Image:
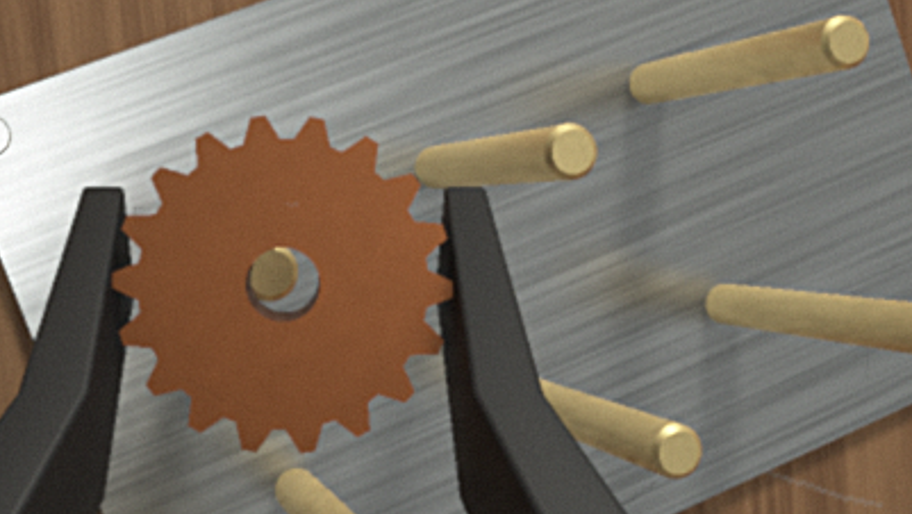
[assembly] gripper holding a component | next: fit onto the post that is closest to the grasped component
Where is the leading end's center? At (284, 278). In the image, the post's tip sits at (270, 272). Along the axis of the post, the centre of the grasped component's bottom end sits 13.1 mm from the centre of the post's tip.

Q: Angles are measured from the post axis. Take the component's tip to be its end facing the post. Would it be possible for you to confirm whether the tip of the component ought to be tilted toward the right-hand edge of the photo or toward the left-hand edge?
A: It ought to be tilted toward the left-hand edge.

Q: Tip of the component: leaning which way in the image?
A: Right

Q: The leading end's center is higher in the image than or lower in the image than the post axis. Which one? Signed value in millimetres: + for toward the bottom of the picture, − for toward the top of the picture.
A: 0.0

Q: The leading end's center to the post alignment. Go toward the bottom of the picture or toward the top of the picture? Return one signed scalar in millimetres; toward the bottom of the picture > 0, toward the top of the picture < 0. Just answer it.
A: 0.0

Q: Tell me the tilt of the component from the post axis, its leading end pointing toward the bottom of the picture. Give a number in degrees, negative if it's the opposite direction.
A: -0.2

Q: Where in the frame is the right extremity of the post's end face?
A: (293, 272)

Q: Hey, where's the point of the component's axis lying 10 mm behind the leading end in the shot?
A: (283, 283)

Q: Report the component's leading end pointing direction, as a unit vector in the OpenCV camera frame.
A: [0.00, -0.02, 1.00]

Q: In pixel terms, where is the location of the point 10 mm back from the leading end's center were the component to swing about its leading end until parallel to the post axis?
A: (303, 282)

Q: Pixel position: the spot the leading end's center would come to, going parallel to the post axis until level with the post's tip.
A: (263, 272)
